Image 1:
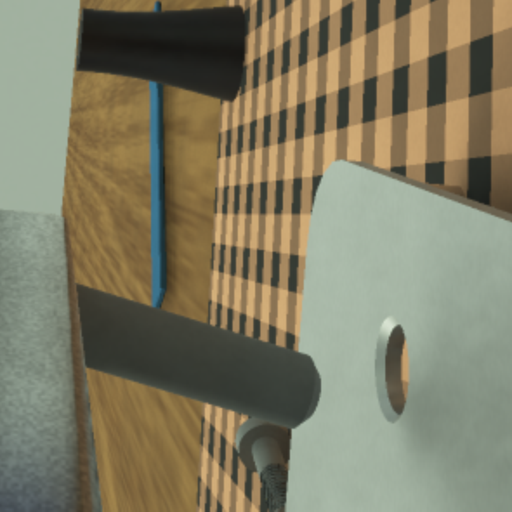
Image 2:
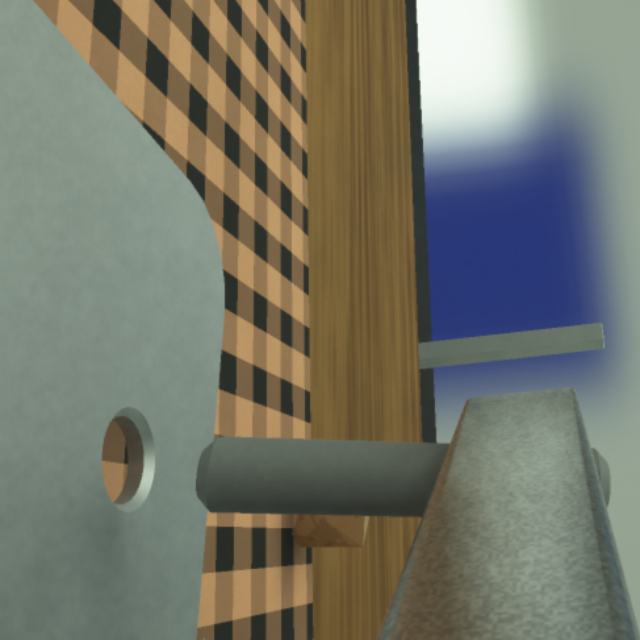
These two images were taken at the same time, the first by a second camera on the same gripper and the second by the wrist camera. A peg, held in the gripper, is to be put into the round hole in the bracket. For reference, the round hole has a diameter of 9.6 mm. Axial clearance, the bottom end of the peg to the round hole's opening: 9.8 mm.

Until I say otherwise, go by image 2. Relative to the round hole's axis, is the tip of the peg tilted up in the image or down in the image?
Up

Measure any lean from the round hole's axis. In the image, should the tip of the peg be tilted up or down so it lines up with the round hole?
down

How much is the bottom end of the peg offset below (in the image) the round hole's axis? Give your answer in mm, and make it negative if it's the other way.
2

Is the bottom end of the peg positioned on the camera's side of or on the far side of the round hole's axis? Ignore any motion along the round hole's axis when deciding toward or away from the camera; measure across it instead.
Camera's side

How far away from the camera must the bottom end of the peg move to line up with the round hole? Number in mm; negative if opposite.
3

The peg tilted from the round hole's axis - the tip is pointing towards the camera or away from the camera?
Towards

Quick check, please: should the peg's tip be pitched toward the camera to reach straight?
No
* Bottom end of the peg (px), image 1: (310, 394)
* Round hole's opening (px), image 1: (391, 368)
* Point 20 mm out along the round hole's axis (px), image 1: (214, 355)
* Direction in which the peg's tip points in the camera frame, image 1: [0.94, 0.32, 0.13]
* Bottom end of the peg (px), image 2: (202, 473)
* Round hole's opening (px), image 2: (129, 458)
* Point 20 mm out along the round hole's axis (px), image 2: (305, 440)
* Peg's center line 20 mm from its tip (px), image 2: (391, 478)
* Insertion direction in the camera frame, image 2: [-0.99, 0.12, 0.06]
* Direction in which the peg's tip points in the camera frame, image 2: [-0.99, -0.06, -0.11]
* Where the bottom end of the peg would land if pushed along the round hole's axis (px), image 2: (113, 482)
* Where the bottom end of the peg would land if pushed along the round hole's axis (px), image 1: (398, 401)

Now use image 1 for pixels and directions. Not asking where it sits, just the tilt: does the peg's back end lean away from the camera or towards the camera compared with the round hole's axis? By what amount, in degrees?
8 degrees towards

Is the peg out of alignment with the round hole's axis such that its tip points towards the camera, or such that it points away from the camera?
Away
